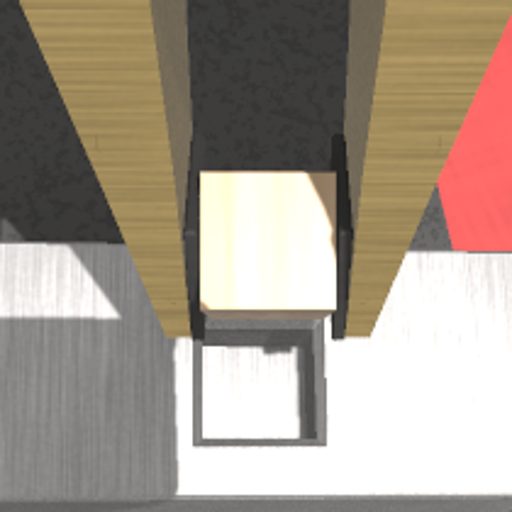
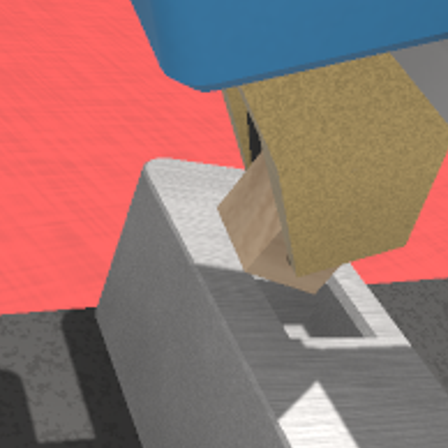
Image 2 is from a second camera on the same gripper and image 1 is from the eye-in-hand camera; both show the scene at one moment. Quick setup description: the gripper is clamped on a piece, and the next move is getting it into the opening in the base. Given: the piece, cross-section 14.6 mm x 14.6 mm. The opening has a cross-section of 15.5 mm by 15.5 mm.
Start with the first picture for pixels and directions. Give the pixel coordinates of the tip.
(268, 263)
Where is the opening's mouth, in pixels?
(259, 381)
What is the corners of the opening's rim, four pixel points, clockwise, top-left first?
(202, 325), (314, 327), (318, 437), (202, 437)
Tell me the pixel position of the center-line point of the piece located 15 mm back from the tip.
(268, 250)
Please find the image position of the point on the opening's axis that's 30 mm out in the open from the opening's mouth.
(287, 316)
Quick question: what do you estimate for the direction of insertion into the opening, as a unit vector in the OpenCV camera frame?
[-0.11, 0.24, 0.96]
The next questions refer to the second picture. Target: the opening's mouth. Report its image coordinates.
(312, 303)
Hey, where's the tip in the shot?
(265, 251)
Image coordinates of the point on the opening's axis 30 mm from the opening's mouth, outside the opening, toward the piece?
(386, 154)
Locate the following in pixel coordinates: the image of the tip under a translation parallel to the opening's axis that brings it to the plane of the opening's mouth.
(244, 299)
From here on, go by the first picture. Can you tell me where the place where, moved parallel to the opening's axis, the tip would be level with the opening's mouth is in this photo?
(260, 286)
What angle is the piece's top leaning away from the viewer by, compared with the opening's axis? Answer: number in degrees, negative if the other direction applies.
-16
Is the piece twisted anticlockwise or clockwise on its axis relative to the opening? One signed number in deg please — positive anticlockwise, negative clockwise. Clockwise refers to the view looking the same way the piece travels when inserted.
0
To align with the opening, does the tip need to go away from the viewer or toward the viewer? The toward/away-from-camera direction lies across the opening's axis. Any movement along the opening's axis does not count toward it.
toward
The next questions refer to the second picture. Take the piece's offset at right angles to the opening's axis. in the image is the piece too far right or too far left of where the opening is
too far left
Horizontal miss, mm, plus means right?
-11 mm
